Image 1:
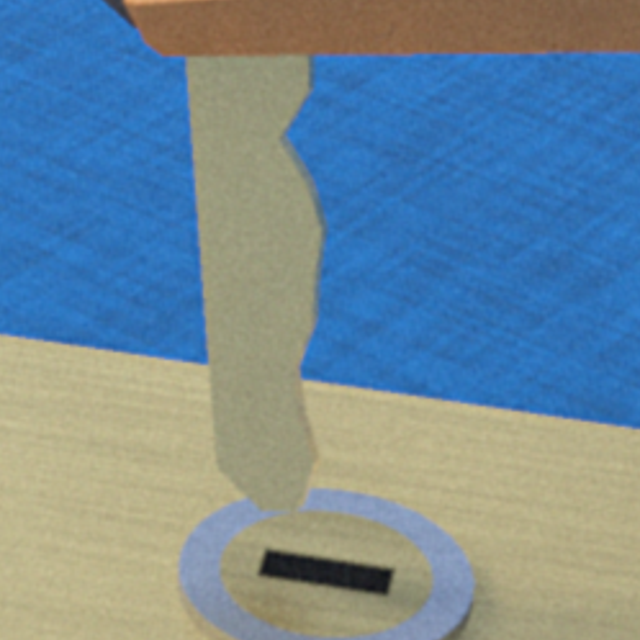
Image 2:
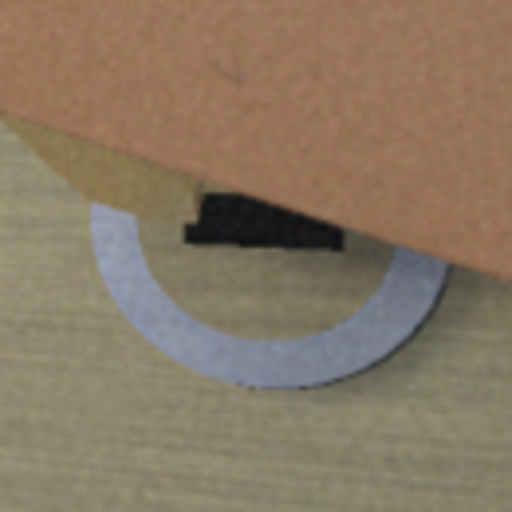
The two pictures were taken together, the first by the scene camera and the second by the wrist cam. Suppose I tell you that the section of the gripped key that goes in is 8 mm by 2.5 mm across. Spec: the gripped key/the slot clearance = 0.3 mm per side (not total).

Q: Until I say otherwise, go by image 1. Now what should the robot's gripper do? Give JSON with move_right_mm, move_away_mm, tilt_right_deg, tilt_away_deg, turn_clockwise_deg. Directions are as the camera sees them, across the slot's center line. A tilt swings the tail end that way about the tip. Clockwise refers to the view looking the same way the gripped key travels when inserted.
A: {"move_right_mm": 3.1, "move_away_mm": -0.7, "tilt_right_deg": 9, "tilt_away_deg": -23, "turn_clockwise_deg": 0}
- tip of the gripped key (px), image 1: (283, 507)
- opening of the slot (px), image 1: (326, 572)
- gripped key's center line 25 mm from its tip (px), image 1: (256, 124)
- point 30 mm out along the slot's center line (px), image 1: (360, 175)
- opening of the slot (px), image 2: (262, 221)
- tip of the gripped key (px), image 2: (180, 203)
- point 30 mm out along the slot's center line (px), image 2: (82, 151)
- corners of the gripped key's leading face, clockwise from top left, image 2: (164, 185), (205, 184), (197, 222), (156, 223)
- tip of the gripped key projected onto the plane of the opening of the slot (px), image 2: (204, 212)
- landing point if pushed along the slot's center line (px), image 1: (279, 562)
